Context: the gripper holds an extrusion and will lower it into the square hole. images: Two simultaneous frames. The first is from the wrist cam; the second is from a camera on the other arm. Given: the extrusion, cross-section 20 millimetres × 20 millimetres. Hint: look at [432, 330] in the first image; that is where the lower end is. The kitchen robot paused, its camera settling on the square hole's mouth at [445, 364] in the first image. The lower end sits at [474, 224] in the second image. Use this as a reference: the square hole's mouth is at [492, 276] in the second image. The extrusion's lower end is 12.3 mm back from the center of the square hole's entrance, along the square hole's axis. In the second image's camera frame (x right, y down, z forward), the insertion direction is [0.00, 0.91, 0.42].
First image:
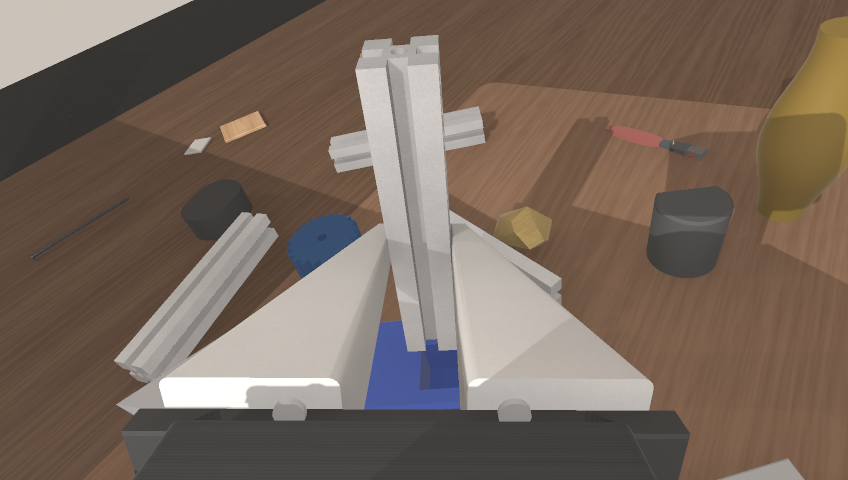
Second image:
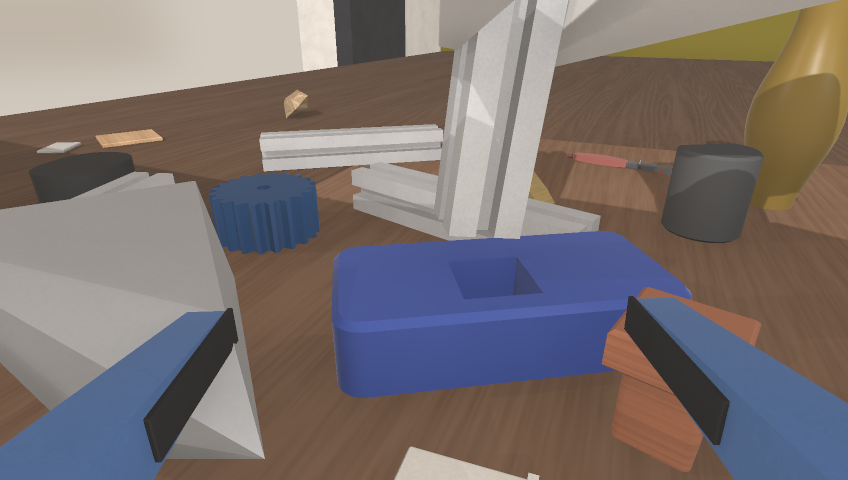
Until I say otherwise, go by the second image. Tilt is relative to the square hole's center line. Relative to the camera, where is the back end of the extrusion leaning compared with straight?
Away from the camera
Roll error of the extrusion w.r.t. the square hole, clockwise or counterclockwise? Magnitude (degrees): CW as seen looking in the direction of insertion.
Counterclockwise, 1°
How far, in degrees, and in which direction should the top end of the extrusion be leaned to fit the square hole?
6° to the left
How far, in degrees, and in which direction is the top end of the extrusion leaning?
6° to the right
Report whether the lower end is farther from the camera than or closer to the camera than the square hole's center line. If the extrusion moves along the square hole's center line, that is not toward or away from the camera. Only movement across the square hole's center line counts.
Farther
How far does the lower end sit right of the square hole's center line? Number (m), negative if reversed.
-0.006
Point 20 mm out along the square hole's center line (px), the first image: [436, 337]
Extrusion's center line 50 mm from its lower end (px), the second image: [505, 36]
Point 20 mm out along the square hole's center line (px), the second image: [497, 209]
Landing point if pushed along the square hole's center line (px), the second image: [472, 262]
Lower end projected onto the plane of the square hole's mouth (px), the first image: [437, 347]
